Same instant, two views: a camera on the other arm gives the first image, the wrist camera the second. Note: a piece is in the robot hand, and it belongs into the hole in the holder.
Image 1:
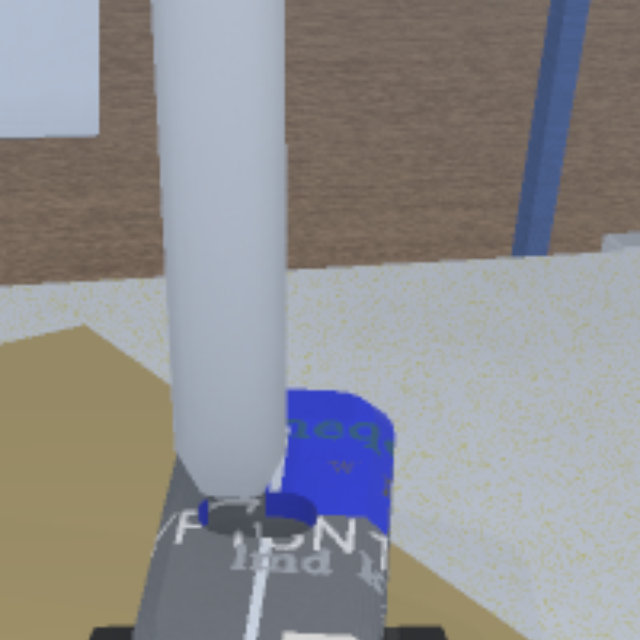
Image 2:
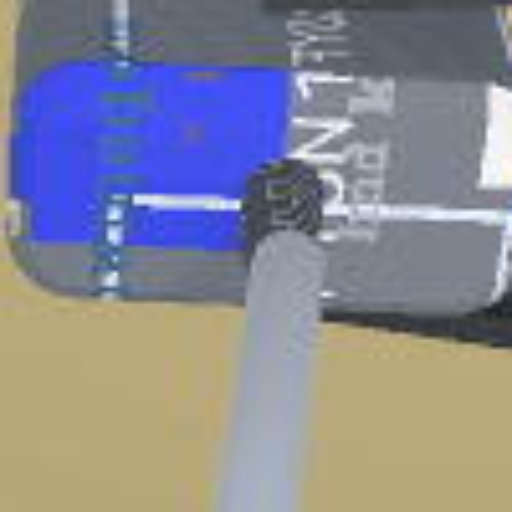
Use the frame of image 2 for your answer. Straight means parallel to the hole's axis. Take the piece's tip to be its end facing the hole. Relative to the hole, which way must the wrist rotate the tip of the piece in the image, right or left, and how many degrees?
Left, 7 degrees
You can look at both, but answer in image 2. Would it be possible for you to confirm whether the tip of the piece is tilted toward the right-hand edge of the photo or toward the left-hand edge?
It is tilted toward the right-hand edge.
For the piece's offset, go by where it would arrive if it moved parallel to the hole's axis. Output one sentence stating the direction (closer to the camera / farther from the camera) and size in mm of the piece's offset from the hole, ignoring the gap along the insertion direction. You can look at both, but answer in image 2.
The piece is 2.2 mm farther from the camera.
